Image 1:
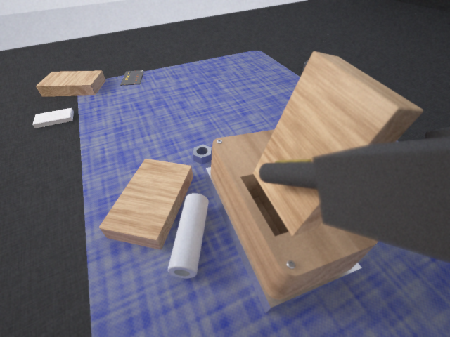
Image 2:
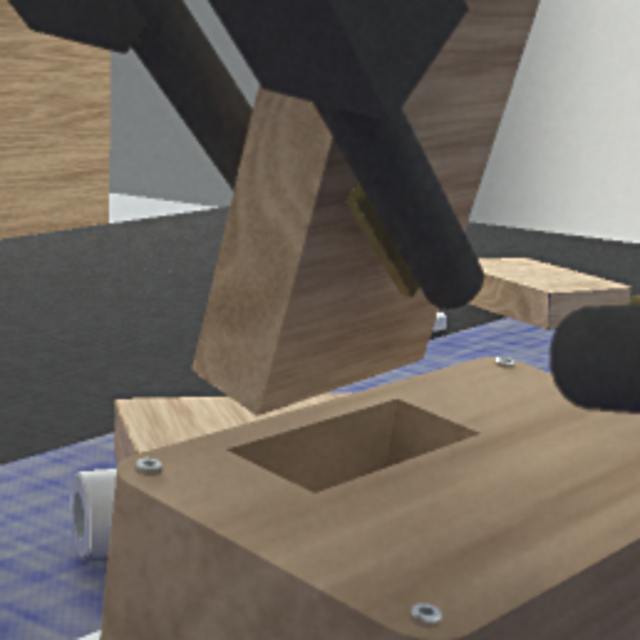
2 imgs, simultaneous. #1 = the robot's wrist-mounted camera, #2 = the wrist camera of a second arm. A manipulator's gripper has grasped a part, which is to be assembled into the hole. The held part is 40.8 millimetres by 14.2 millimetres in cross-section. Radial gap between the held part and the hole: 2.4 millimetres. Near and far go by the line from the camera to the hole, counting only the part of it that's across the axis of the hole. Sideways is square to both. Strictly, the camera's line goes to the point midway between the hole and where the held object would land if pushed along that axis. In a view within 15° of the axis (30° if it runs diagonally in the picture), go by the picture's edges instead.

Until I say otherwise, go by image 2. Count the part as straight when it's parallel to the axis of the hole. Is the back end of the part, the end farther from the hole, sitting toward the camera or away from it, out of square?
Toward the camera
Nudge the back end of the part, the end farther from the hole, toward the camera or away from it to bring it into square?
Away from it
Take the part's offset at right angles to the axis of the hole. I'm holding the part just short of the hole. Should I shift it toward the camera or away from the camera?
I should shift it away from the camera.
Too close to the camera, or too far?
Too close.
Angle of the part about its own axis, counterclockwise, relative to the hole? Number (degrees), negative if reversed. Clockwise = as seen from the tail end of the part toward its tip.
+1
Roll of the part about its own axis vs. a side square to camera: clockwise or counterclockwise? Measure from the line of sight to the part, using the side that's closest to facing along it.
clockwise
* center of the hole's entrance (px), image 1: [269, 199]
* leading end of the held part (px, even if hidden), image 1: [281, 200]
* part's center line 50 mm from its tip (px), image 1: [334, 119]
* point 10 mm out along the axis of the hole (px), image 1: [273, 188]
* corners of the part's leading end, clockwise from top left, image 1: [253, 174], [272, 172], [312, 230], [291, 235]
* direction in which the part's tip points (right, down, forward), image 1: [-0.28, 0.72, 0.63]
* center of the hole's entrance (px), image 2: [360, 441]
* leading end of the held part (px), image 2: [313, 366]
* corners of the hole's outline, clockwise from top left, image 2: [225, 449], [397, 398], [481, 433], [314, 493]
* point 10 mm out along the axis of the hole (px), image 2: [369, 385]
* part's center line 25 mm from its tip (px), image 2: [353, 224]
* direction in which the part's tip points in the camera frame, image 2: [-0.24, 0.86, 0.44]
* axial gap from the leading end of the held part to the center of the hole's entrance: 0.0143 m
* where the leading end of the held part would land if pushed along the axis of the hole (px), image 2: [300, 448]
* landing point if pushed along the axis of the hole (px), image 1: [274, 216]
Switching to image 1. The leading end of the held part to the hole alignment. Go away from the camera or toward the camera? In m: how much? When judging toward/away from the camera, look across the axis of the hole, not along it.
away, 0.0105 m
